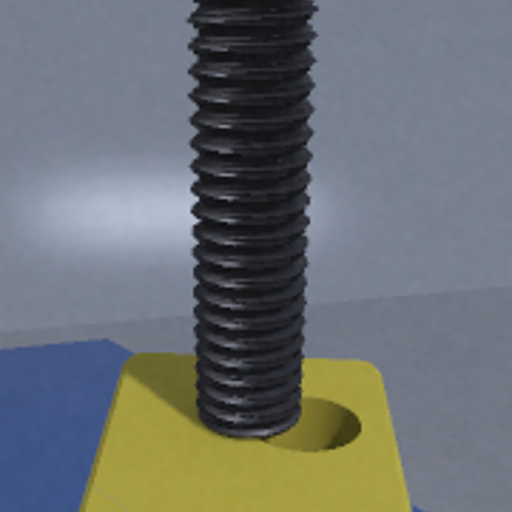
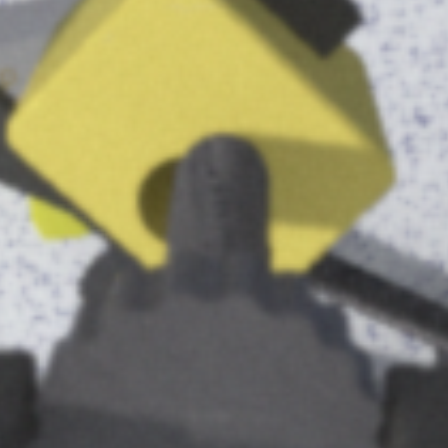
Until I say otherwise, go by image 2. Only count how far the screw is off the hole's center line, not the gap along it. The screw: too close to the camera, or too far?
Too close
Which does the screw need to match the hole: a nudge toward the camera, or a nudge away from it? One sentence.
It needs a nudge away from the camera.
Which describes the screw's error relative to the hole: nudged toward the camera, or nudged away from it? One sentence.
It's nudged toward the camera.
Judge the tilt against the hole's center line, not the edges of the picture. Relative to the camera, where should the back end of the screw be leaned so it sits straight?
Away from the camera
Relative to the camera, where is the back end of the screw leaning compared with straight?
Toward the camera
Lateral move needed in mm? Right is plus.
-4.5 mm
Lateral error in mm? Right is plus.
4.5 mm
